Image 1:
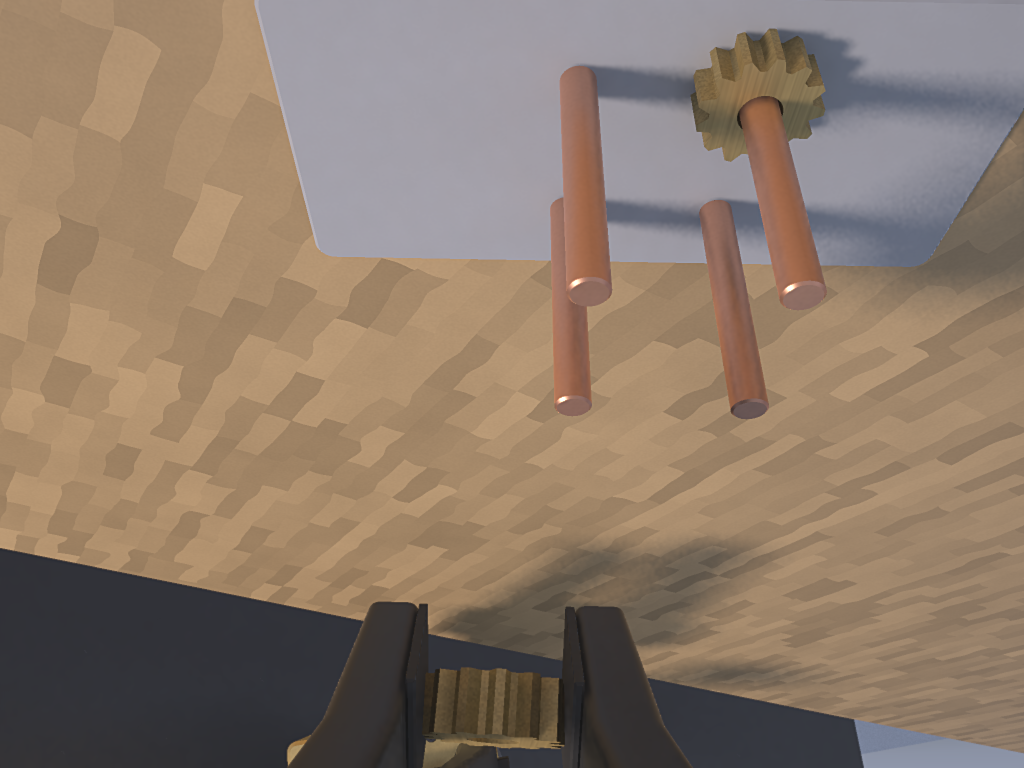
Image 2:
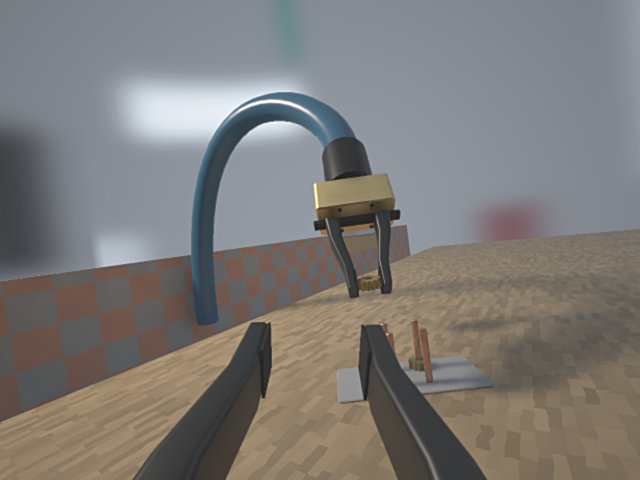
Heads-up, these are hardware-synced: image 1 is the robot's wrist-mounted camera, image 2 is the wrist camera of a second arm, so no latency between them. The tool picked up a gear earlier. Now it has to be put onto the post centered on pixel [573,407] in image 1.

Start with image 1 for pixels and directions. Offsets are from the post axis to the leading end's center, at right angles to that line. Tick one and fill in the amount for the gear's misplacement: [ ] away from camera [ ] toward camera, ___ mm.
Away from camera, 5.5 mm
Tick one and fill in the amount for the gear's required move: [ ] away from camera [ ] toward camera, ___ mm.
Toward camera, 5.5 mm
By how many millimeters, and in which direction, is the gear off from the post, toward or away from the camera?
5.5 mm away from the camera
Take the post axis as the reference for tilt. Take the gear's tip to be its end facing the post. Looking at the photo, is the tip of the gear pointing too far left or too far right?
It's pointing too far right.
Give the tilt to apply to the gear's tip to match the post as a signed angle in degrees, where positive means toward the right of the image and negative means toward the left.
-3°
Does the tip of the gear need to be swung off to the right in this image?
No.
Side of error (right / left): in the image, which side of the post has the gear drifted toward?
Left
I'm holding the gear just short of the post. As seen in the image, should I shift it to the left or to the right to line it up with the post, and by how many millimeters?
To the right, 13.0 mm
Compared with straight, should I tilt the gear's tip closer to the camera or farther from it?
Farther from the camera.
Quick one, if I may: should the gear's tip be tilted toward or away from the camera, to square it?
Away
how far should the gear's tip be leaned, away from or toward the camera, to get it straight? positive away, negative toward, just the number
+6°
